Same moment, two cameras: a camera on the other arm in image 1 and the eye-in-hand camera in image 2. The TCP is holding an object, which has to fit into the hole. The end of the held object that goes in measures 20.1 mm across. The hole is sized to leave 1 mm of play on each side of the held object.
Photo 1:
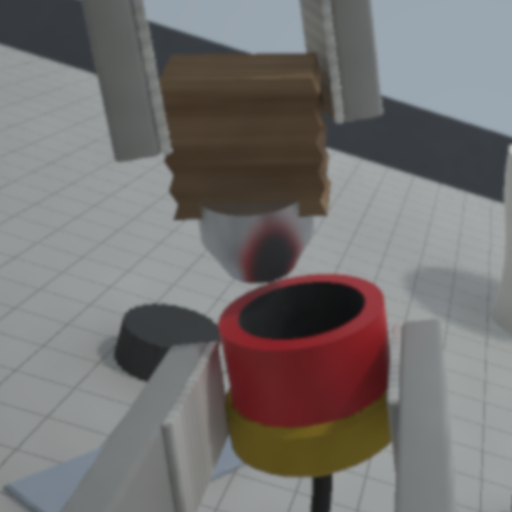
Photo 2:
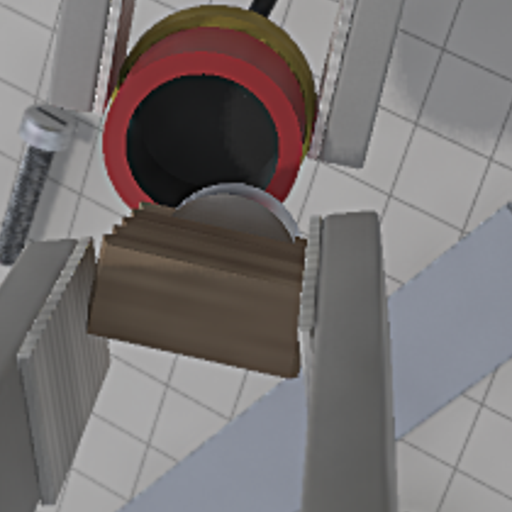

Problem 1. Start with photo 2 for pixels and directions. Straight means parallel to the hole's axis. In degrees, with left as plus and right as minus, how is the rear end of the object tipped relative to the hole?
+5°

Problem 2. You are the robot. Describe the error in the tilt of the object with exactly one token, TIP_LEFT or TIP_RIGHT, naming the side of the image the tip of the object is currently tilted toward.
TIP_RIGHT

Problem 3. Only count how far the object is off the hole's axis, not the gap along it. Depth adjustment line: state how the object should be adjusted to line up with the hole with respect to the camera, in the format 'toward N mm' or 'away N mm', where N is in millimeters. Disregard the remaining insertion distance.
toward 11.5 mm

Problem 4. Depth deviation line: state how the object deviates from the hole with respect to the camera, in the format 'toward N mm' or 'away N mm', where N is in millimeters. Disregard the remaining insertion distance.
away 11.5 mm

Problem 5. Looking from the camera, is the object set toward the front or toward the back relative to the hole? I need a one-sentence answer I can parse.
It is set toward the back.

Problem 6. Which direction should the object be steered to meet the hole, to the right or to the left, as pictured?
It should be steered to the left.

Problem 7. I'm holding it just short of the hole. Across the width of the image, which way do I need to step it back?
To the left.

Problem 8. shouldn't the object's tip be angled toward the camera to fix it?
yes
